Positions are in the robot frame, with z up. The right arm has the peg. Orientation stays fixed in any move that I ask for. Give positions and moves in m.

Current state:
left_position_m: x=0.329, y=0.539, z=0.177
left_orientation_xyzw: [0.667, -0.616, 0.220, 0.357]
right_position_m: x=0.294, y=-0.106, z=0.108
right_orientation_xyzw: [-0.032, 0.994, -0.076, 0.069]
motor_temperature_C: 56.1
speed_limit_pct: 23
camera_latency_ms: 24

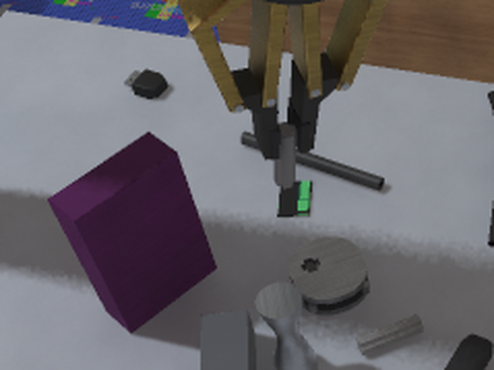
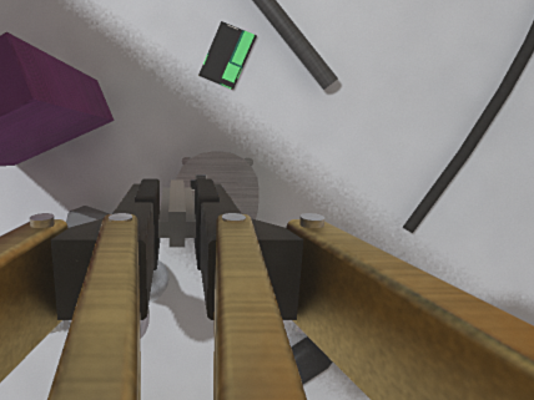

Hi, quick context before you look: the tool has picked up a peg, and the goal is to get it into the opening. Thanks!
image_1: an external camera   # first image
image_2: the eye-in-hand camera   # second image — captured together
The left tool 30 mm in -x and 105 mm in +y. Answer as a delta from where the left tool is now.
x=-0.030, y=0.105, z=0.000
